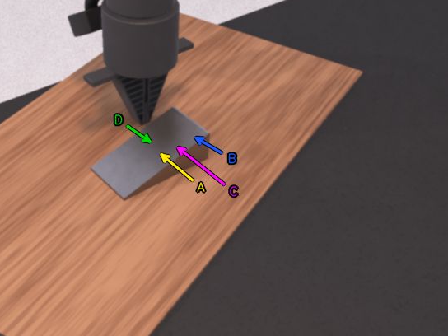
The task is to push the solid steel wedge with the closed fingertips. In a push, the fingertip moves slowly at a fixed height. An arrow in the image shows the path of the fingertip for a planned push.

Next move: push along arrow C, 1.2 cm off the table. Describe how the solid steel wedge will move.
It slides, and turns counterclockwise by about 10° (seen from above).
